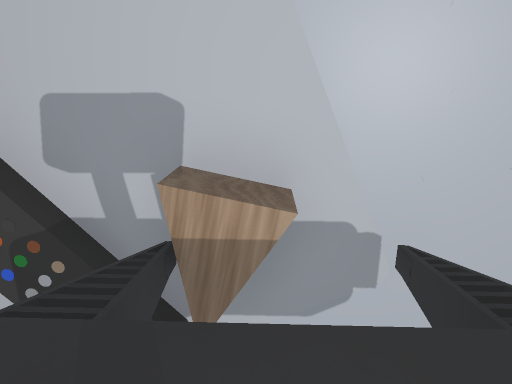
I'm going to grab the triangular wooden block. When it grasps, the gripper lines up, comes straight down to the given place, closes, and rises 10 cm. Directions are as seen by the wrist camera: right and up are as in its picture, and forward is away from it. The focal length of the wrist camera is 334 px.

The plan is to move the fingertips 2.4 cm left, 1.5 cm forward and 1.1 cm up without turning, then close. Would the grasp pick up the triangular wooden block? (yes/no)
yes

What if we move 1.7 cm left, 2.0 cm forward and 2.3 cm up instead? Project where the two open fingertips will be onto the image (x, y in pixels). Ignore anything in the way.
[153, 204] and [349, 207]

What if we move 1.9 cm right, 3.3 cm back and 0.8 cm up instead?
[203, 248] and [480, 253]
